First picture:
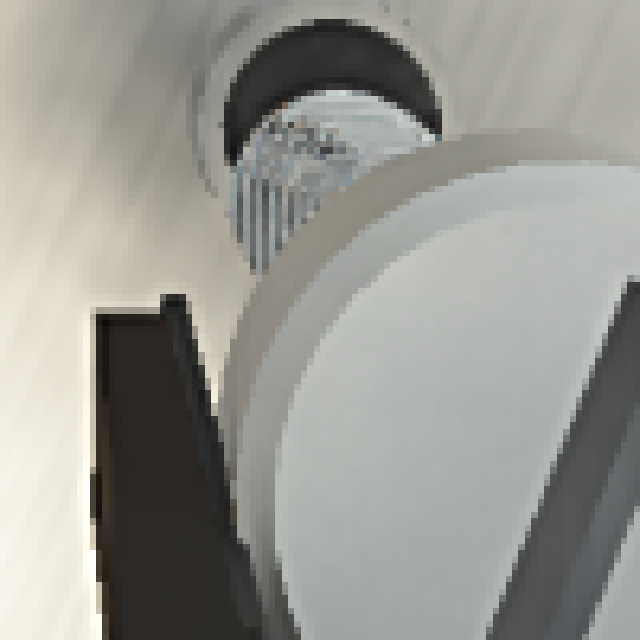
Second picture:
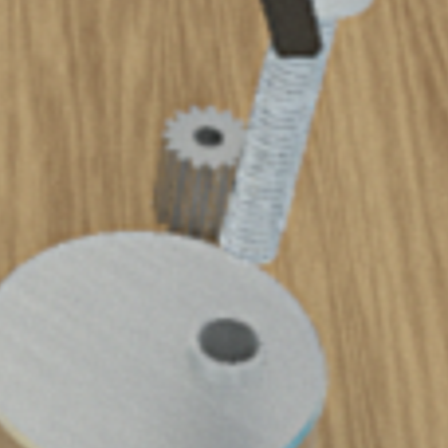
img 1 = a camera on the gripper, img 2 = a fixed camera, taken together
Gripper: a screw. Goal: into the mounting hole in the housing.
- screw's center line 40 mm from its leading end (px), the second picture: (287, 91)
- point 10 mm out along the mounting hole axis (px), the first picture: (361, 160)
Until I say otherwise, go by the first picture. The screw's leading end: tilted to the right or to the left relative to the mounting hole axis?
right
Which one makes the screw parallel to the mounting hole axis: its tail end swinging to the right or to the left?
right
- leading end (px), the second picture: (248, 246)
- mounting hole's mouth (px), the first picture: (332, 130)
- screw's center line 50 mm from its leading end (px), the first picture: (470, 368)
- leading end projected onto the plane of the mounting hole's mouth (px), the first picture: (273, 126)
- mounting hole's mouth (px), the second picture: (228, 341)
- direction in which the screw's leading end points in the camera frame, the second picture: [-0.20, 0.82, 0.54]
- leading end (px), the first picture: (341, 200)
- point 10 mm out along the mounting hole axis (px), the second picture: (234, 306)
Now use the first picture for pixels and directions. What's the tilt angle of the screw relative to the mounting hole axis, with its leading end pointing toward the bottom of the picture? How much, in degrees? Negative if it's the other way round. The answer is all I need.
+3.0
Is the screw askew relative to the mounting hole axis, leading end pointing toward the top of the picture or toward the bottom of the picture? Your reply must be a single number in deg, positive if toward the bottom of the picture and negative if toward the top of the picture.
+3.0
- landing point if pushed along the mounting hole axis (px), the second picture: (233, 329)
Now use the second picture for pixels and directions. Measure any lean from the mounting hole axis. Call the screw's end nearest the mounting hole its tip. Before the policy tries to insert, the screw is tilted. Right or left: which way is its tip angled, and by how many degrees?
Left, 3.3 degrees
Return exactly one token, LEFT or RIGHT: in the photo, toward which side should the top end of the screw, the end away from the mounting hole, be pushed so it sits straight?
LEFT
